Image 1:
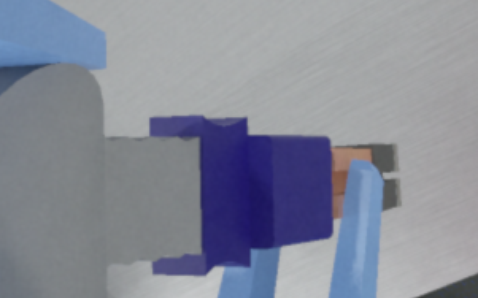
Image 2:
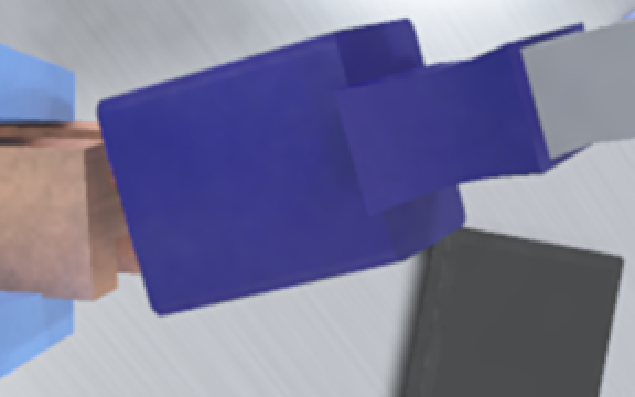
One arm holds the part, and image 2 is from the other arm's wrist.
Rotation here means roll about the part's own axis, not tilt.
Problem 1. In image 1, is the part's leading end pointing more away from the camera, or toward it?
away
